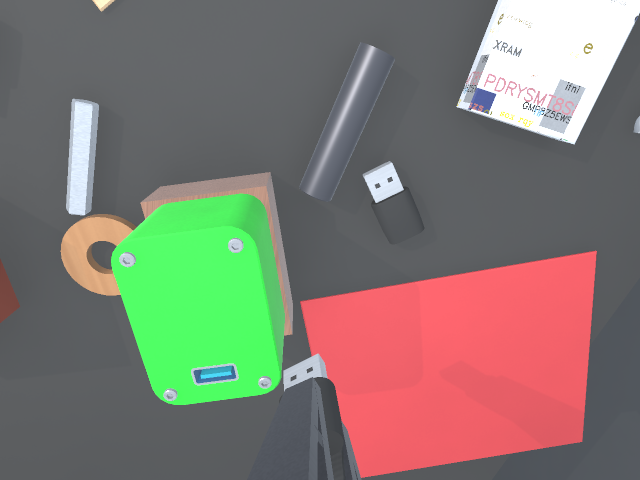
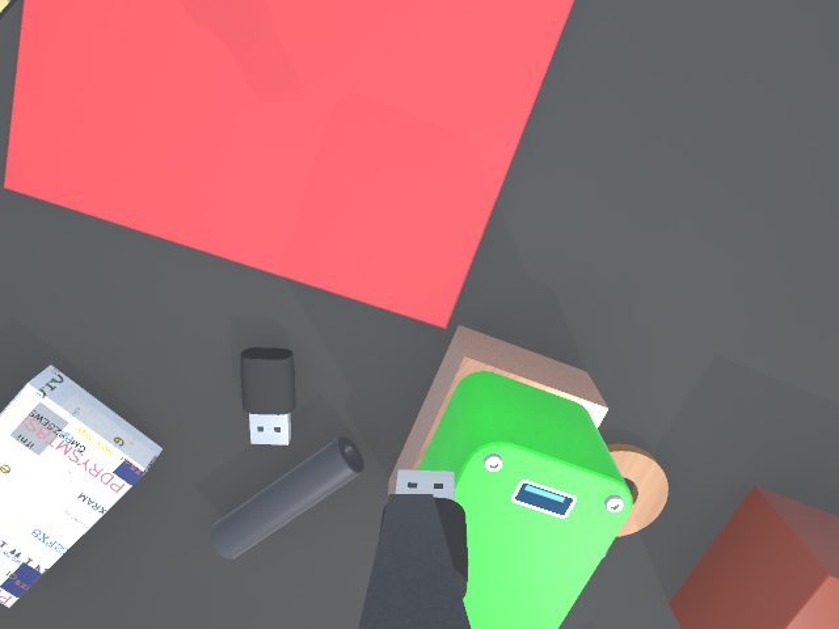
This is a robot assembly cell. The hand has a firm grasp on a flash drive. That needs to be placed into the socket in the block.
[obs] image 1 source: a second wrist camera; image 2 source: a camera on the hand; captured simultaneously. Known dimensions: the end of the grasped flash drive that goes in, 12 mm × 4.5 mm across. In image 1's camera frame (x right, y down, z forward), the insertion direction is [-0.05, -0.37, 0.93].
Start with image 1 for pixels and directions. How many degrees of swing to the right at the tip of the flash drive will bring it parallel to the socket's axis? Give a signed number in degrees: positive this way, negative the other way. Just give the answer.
+3
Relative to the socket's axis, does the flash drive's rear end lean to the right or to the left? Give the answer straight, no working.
right
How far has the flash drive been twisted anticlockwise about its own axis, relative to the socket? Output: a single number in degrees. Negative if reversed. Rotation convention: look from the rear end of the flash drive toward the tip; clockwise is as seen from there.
+21
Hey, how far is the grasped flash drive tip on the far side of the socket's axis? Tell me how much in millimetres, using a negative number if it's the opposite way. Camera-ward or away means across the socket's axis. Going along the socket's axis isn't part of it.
-9.8
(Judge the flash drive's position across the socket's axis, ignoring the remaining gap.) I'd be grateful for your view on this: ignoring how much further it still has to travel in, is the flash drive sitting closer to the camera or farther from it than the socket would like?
closer
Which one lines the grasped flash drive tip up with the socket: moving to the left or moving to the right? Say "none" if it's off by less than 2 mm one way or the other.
left
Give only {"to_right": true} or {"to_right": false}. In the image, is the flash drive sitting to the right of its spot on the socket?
{"to_right": true}
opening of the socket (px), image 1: (214, 374)
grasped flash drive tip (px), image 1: (304, 366)
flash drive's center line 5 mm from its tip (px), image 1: (305, 377)
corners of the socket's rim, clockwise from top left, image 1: (192, 370), (233, 365), (236, 378), (196, 383)
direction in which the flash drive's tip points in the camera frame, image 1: [-0.10, -0.38, 0.92]
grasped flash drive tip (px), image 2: (425, 479)
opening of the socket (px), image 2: (543, 499)
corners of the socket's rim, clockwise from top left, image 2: (523, 481), (573, 498), (563, 515), (514, 499)
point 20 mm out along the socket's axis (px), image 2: (564, 565)
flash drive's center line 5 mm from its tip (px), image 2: (425, 493)
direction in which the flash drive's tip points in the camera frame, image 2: [0.04, -0.31, 0.95]
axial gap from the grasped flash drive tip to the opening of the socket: 4.4 mm
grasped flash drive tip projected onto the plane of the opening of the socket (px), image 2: (425, 466)
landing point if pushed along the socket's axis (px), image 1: (304, 357)
